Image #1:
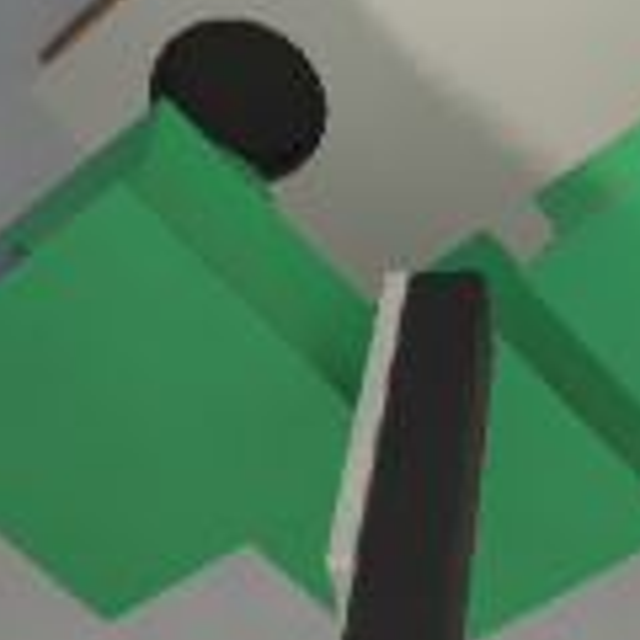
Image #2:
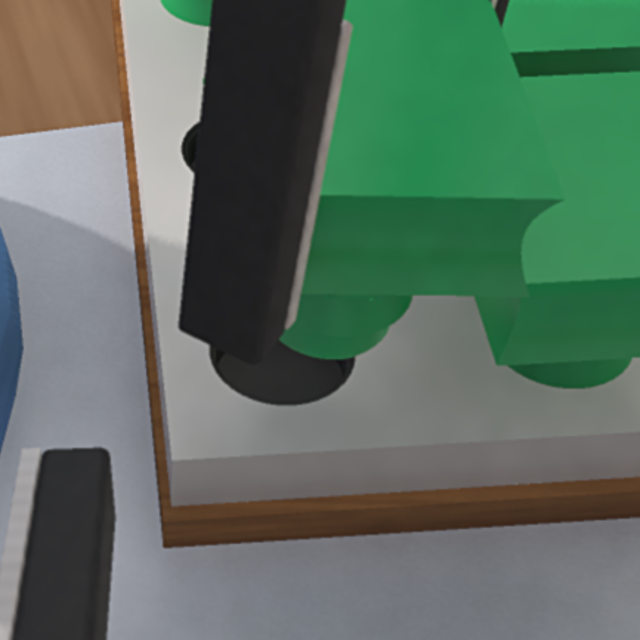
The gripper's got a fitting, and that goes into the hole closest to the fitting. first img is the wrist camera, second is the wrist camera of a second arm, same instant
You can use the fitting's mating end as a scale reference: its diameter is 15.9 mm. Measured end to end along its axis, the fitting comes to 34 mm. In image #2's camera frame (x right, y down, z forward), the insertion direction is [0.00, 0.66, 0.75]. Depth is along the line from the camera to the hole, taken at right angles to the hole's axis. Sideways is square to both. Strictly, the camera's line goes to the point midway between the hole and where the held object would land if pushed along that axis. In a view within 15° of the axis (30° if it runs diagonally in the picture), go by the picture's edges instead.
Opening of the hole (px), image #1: (236, 103)
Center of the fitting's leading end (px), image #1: (200, 208)
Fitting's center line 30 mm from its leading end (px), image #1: (122, 399)
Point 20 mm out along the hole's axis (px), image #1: (181, 196)
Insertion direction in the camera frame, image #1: [0.06, -0.49, 0.87]
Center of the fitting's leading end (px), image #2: (325, 314)
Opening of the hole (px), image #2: (282, 350)
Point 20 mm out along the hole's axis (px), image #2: (293, 236)
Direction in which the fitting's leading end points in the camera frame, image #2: [-0.06, 0.66, 0.75]
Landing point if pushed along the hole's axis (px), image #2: (317, 376)
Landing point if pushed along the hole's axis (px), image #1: (229, 155)

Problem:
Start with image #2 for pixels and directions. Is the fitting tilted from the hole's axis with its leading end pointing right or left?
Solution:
Left

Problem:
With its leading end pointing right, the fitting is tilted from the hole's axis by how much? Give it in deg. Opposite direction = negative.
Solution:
-3.6

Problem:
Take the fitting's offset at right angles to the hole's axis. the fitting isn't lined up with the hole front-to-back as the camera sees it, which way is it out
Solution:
forward, toward the camera

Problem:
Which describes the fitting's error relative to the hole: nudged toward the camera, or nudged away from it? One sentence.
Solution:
It's nudged toward the camera.
